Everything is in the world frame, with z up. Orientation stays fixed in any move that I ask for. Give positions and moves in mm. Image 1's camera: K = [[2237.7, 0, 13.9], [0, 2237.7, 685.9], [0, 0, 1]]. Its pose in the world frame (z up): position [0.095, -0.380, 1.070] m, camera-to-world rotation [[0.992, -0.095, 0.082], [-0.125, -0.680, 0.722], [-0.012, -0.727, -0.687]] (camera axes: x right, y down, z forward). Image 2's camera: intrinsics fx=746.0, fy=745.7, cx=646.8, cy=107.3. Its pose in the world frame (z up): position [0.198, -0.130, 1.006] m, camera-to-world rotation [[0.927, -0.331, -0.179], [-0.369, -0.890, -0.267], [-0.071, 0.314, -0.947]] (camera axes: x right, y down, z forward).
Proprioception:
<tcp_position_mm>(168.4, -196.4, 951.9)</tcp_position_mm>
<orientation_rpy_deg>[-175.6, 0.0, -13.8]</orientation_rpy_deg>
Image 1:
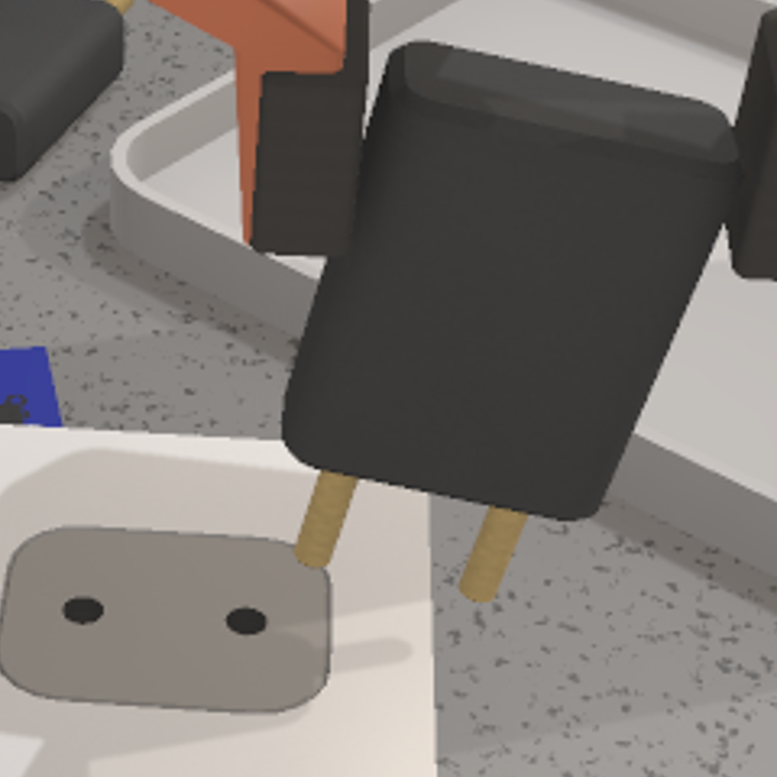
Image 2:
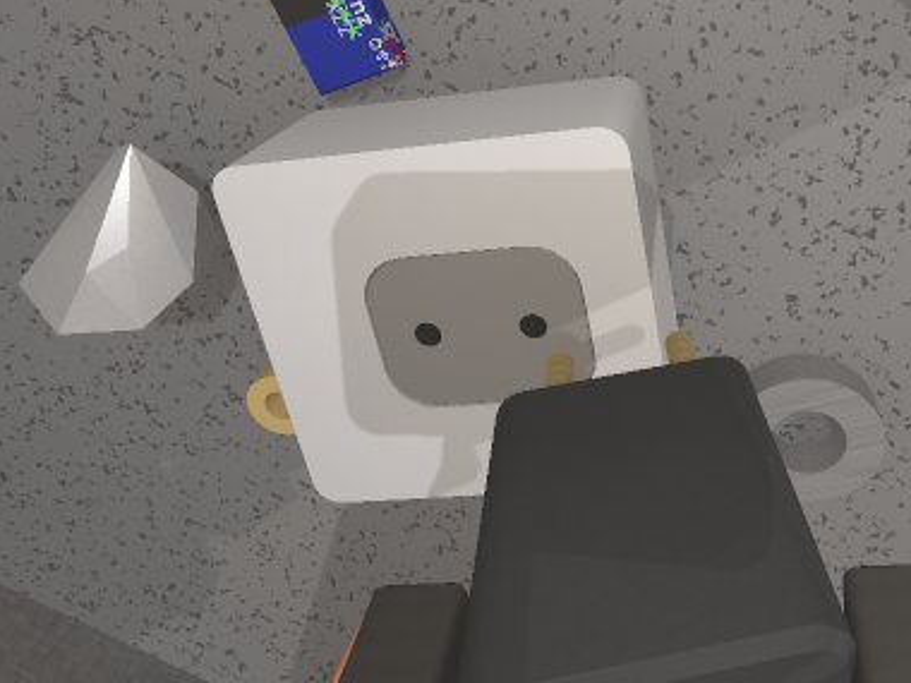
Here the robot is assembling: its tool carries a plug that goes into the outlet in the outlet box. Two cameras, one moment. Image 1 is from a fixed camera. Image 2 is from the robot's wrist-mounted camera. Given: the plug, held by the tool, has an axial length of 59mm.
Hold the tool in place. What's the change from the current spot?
(0.0, 0.0, 0.0)
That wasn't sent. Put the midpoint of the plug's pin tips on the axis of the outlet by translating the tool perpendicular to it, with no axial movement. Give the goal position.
(143.7, -190.1, 951.9)
